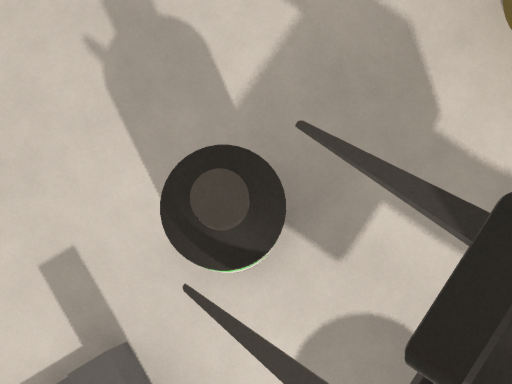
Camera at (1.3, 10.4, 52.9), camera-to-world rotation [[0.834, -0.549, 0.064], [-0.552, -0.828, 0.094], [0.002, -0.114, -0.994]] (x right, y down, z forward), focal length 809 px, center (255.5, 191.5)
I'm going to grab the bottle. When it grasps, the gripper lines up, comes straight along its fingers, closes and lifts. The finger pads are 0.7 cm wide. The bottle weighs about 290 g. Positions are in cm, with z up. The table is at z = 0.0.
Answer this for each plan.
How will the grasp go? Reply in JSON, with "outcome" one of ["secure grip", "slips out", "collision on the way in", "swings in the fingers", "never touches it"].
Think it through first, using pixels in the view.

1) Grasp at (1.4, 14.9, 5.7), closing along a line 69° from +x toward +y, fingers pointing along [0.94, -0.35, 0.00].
Open fingertips: (196, 147) and (228, 293)
Their height above the table: 5.7 cm
Way in: clear.
The fingers overlap it by 2.5 cm from their tips.
Width at the pads: 6.3 cm
Once gripped, the pads press on it about 15° from head-on.
Weight: about 290 g
Center of mass: (225, 214)
The pads can hold that.
Answer: {"outcome": "secure grip"}
